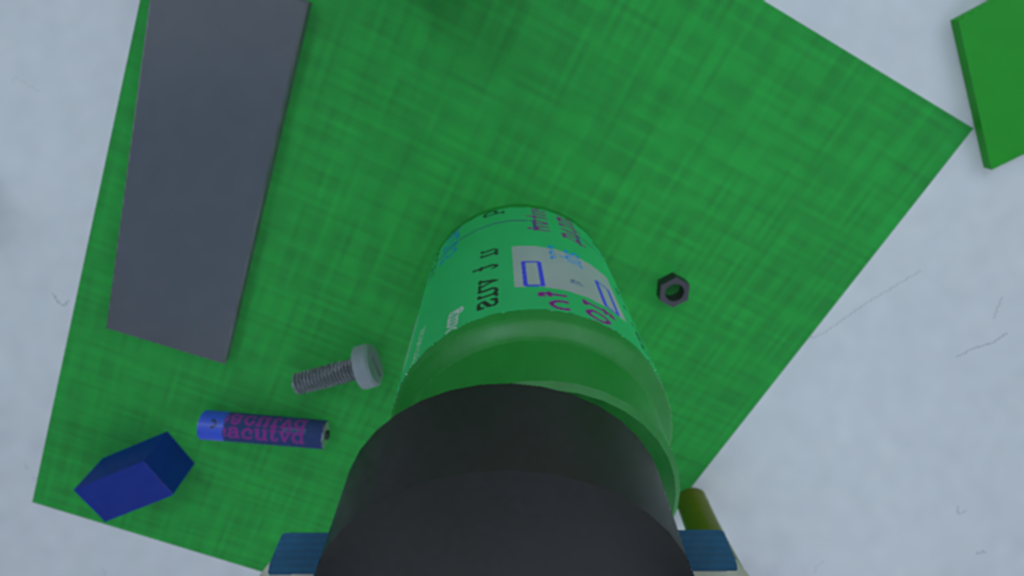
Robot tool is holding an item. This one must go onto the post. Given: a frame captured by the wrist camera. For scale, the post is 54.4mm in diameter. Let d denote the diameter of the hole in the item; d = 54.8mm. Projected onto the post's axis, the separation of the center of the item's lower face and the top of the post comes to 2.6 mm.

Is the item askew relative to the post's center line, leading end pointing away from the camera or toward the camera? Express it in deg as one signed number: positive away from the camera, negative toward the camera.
-1
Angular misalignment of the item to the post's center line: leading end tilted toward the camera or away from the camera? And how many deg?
1 degree toward
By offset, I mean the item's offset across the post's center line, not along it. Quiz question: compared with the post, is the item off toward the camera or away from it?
Toward it
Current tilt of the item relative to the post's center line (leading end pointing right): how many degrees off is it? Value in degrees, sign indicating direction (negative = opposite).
1
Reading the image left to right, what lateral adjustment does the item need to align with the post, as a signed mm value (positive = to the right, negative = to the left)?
+6.0 mm
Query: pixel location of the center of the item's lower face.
(504, 514)
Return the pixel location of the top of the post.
(536, 506)
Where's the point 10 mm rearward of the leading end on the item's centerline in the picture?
(504, 560)
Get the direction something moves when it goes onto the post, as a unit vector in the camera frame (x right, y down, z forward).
[-0.02, -0.41, 0.91]
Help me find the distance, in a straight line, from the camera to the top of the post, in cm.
11.6 cm
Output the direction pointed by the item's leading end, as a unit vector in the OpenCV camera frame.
[-0.01, -0.43, 0.90]
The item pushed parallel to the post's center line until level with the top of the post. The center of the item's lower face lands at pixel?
(503, 503)
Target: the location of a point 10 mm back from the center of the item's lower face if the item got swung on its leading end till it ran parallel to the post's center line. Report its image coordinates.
(504, 559)
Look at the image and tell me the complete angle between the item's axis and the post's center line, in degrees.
2
